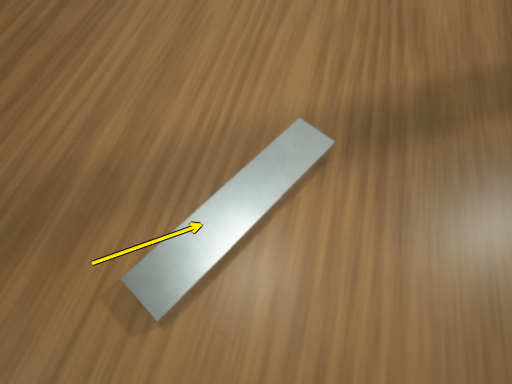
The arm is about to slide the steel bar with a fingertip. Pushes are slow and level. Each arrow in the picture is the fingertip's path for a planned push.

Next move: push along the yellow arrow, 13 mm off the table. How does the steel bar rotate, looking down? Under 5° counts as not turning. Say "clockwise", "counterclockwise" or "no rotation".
counterclockwise
